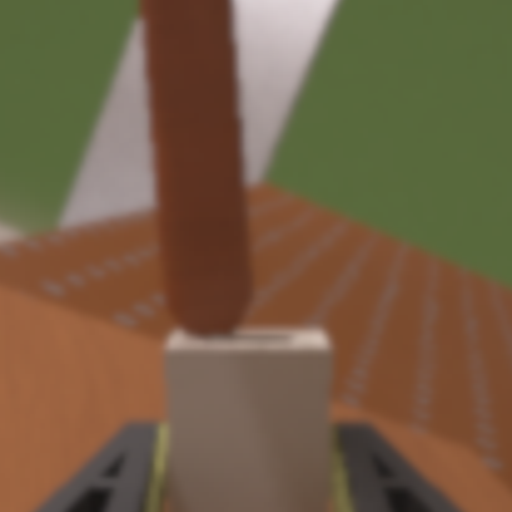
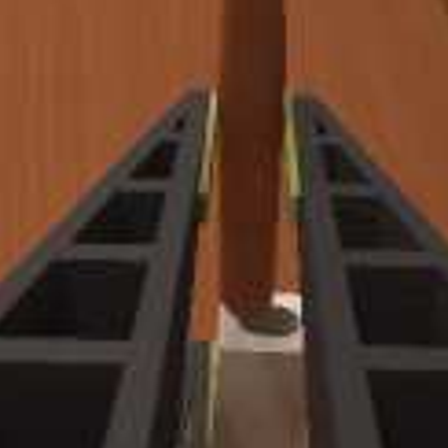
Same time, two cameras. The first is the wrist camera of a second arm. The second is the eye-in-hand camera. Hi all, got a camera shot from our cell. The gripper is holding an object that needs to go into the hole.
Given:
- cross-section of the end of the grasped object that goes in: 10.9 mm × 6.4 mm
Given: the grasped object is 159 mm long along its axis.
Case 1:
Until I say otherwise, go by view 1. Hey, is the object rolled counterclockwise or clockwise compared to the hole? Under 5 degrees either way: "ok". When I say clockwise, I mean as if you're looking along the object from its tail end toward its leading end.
ok

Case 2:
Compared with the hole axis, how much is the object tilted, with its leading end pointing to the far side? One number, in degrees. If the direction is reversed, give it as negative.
4

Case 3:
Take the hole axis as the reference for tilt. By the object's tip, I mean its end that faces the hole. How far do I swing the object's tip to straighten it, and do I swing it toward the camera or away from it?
4°, toward the camera

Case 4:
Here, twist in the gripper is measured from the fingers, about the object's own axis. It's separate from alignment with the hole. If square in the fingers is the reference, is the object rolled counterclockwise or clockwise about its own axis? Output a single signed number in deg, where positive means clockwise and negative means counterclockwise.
0

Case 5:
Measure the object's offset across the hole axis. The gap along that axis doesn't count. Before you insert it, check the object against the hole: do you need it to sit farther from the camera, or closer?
Closer

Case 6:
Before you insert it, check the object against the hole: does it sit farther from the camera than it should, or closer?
Farther

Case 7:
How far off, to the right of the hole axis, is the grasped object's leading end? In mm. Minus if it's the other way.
-4.5

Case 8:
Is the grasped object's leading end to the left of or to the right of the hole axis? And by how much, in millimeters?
left, 4.5 mm

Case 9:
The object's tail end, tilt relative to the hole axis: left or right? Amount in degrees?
left, 4 degrees

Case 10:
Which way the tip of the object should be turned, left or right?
It should be turned to the left.
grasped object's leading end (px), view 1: (211, 332)
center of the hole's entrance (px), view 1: (248, 338)
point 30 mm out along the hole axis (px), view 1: (248, 83)
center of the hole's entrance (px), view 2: (268, 320)
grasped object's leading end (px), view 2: (246, 309)
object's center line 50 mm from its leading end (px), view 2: (250, 119)
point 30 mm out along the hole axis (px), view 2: (284, 207)
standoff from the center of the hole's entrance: 0.4 mm
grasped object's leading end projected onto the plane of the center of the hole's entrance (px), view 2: (246, 310)
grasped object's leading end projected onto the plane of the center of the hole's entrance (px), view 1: (211, 336)

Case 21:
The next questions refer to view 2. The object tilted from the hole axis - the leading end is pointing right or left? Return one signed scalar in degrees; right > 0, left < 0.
3

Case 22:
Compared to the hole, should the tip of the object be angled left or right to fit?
Left.

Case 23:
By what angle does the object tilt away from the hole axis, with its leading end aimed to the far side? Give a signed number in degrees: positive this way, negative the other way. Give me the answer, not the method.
4

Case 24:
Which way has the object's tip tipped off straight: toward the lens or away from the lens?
Away from the lens, by 4°.
